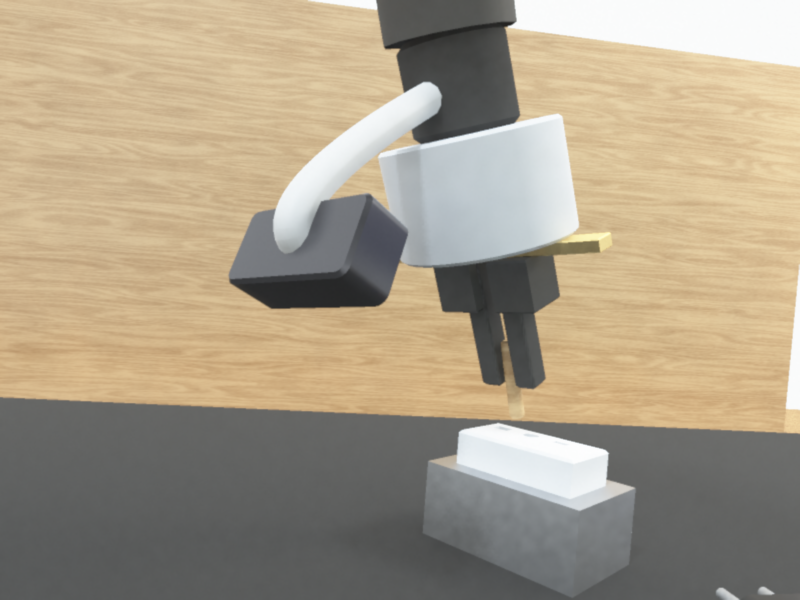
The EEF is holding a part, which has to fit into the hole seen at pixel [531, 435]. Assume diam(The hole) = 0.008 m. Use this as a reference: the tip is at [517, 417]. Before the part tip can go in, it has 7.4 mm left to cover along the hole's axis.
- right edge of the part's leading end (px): [522, 417]
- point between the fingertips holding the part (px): [514, 383]
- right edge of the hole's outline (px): [539, 436]
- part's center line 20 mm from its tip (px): [512, 377]
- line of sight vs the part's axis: 77°
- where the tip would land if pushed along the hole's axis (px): [516, 432]
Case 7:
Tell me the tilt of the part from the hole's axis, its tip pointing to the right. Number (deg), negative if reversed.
11
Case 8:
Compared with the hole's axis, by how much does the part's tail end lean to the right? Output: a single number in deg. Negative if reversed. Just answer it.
-11
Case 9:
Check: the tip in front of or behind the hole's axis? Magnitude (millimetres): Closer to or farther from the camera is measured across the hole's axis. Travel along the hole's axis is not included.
Unclear from this view: somewhere between 2 mm in front and 8 mm behind. A closer look or another angle would help.
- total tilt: 12°
